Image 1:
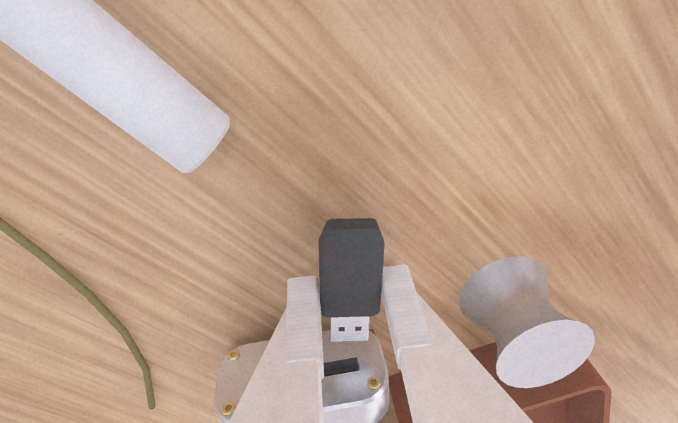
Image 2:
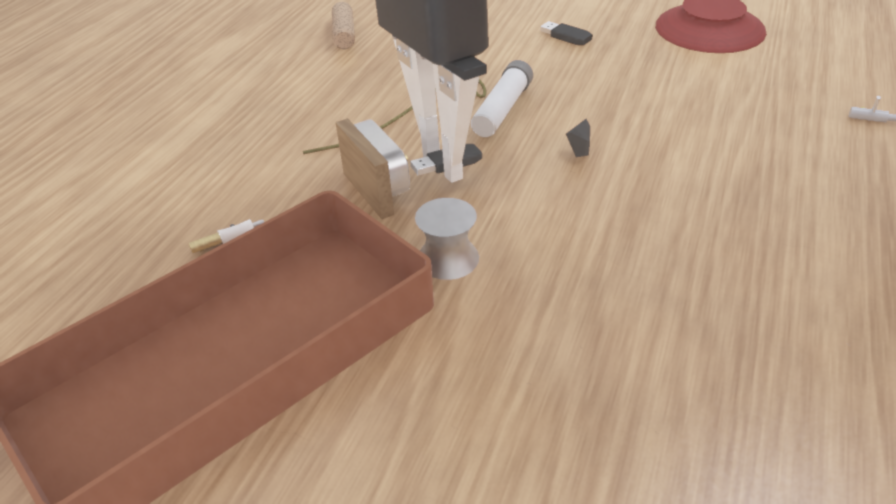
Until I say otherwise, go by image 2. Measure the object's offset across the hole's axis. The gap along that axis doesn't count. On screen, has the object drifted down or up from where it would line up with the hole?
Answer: Down
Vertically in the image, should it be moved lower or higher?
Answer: Higher
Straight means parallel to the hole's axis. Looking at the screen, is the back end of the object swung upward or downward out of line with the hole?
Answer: downward
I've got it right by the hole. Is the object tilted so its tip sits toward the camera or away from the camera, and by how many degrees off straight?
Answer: Tip away from the camera, 3.8°
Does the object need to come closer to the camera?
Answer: No.
